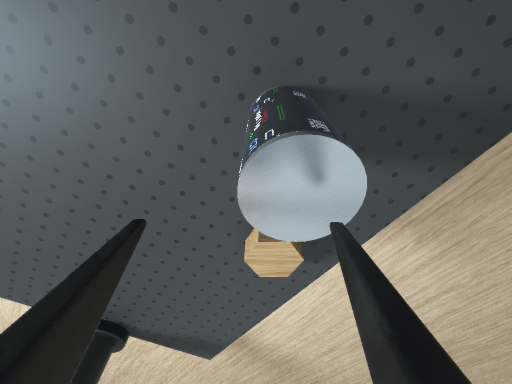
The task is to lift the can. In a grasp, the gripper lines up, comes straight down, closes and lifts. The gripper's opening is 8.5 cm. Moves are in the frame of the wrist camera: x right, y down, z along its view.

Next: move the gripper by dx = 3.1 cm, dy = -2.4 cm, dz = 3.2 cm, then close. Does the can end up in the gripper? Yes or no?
Yes

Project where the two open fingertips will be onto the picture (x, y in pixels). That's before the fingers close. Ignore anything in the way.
(223, 174) and (365, 176)

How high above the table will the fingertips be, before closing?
9.9 cm
